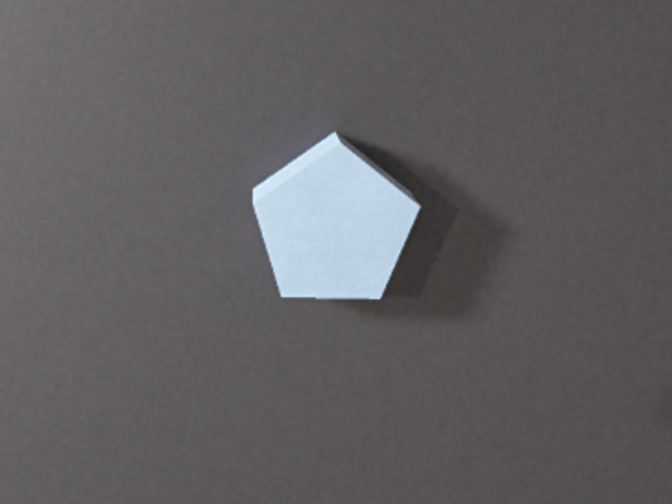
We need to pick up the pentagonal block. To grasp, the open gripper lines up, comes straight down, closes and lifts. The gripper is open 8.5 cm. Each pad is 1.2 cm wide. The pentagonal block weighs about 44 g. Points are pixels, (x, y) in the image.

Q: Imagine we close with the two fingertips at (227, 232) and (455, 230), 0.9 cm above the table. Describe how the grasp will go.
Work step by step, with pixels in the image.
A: Way in: clear.
The fingers overlap it by 1.2 cm from their tips.
Width at the pads: 5.4 cm
Once gripped, the pads press on it about 20° from head-on.
Weight: about 44 g
Center of mass: (332, 223), 0.3 cm horizontally from the middle of where it's gripped
The pads can hold that.
Answer: It's held firmly, and lifts cleanly.
